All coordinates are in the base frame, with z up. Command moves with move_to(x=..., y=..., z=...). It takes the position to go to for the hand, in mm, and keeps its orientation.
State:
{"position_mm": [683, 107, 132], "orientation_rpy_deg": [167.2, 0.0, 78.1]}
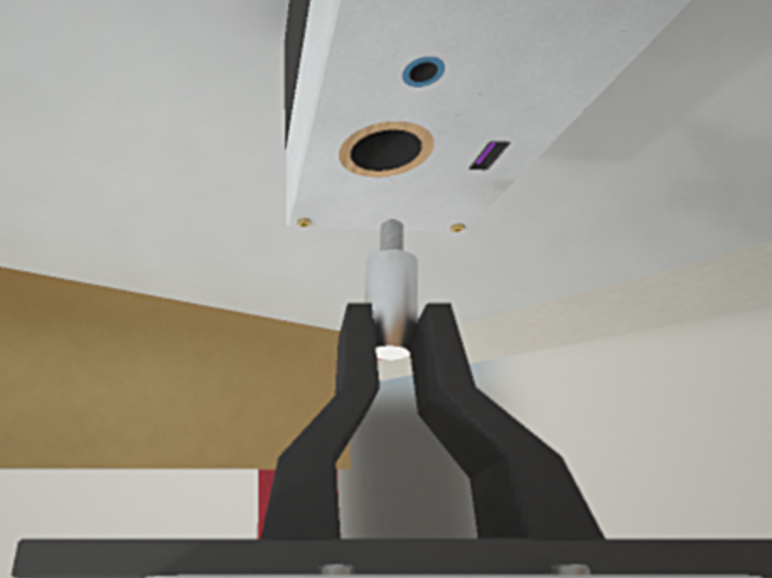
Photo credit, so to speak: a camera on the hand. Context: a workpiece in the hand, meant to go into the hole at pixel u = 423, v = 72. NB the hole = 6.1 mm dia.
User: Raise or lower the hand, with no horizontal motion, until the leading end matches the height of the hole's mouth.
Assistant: move_to(x=683, y=107, z=107)
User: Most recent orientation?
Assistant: [167.2, 0.0, 78.1]
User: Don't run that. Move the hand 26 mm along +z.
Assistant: move_to(x=683, y=107, z=158)
